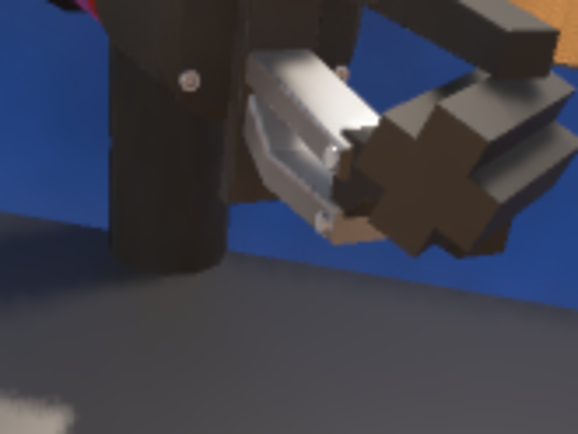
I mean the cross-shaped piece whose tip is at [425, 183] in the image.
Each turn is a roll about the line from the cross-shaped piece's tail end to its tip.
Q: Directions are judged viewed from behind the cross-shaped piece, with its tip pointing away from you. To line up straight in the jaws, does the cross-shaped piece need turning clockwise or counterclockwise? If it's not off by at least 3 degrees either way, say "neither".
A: Clockwise
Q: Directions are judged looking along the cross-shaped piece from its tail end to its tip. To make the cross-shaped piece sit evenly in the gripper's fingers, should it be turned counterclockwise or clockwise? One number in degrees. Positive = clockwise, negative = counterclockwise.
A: +19.7
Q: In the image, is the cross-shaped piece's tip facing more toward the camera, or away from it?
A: Toward
